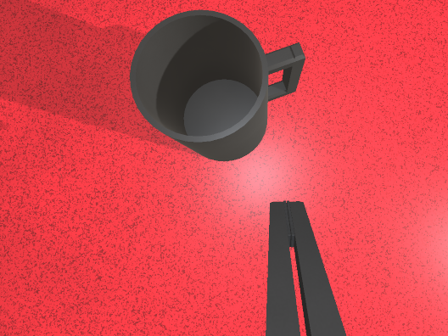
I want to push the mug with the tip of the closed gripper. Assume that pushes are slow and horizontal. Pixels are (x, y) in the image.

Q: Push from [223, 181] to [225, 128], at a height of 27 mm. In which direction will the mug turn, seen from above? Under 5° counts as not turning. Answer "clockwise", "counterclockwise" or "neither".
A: neither

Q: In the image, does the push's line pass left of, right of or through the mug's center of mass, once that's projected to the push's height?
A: Through it

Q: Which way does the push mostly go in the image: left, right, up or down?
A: up
